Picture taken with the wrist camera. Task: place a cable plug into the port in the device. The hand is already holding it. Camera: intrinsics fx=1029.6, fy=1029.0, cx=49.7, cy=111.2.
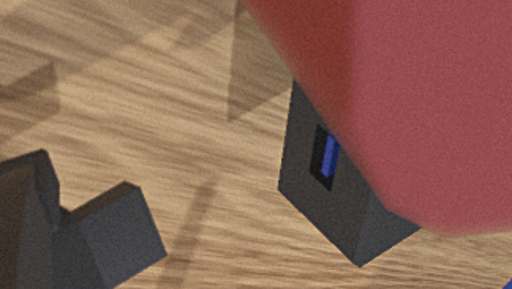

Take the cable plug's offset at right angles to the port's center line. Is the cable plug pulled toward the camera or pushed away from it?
pulled

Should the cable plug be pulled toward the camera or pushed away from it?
pushed

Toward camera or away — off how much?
7.7 mm toward the camera.

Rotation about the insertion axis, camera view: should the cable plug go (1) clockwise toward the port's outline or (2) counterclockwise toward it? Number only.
1

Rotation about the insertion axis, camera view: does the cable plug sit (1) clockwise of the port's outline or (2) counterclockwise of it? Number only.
2

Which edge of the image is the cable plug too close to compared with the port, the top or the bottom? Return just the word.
top

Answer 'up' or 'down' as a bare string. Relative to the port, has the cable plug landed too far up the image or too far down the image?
up

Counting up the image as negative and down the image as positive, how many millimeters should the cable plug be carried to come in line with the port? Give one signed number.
+5.6 mm
